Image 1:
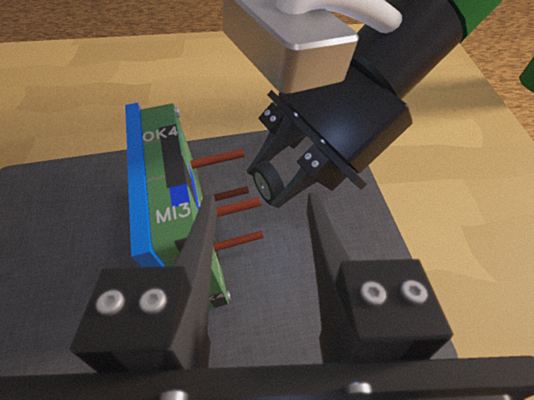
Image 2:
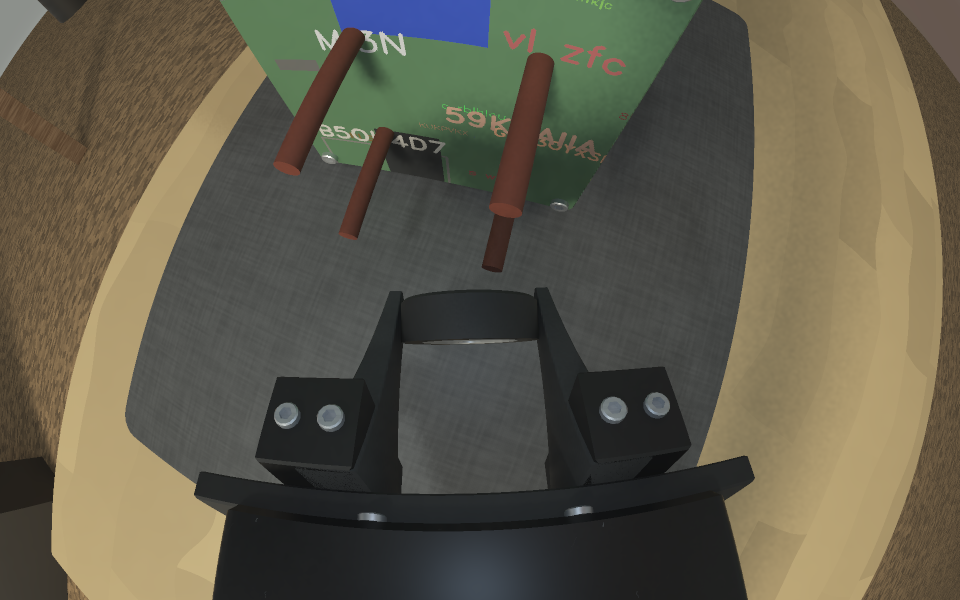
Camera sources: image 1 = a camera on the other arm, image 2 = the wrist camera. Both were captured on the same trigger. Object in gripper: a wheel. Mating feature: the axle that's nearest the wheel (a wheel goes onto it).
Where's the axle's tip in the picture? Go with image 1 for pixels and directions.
(248, 189)
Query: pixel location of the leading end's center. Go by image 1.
(262, 186)
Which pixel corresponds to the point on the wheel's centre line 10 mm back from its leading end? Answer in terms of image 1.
(272, 181)
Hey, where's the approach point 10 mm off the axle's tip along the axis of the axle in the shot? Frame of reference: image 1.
(260, 186)
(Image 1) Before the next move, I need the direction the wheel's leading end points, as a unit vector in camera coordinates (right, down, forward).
[-0.85, 0.44, -0.29]
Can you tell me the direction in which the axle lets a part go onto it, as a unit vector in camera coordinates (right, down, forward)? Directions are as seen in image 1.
[-0.96, 0.25, -0.14]
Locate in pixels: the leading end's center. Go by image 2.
(468, 300)
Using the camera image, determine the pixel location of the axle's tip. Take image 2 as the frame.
(491, 269)
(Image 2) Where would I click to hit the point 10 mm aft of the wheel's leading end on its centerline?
(469, 338)
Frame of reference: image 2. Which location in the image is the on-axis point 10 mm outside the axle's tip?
(483, 303)
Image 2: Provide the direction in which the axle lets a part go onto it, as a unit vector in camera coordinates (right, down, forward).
[0.23, -0.96, 0.16]
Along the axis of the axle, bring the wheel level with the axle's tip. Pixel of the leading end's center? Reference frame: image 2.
(478, 261)
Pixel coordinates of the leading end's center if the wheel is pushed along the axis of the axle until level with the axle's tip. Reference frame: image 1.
(249, 189)
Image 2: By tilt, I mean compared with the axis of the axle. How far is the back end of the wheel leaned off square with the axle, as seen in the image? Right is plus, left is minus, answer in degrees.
15.1°
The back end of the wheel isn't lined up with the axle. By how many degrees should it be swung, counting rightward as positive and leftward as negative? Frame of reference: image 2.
-15.1°
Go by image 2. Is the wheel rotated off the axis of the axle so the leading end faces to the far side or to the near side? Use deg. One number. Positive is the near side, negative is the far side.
+0.4
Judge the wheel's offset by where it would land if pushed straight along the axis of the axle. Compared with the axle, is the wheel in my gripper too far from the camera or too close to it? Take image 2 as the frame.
It's too close to the camera.
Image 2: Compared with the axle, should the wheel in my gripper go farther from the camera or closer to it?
It should go farther from the camera.
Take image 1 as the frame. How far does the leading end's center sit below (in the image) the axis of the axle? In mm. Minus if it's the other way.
+0.2
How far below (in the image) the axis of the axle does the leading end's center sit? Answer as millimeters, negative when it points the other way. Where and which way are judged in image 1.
+0.2
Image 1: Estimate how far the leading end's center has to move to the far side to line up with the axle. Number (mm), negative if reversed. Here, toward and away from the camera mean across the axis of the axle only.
+6.3
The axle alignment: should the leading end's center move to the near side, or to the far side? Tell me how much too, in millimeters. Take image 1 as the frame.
far side, 6.3 mm
